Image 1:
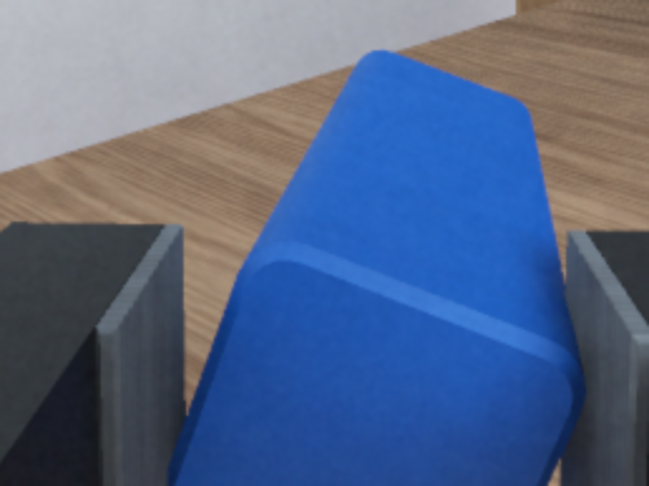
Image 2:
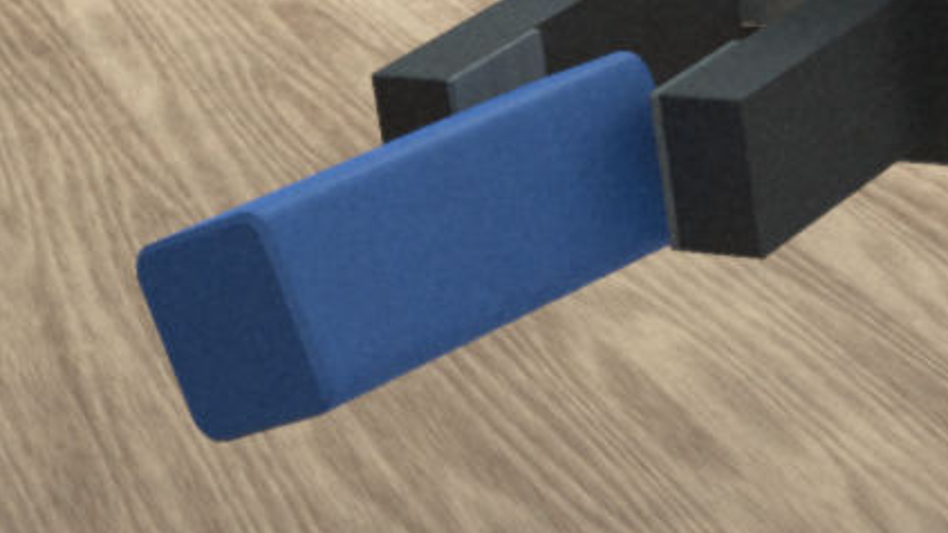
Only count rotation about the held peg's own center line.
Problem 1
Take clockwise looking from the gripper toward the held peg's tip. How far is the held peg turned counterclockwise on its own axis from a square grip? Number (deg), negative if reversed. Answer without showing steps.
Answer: -20
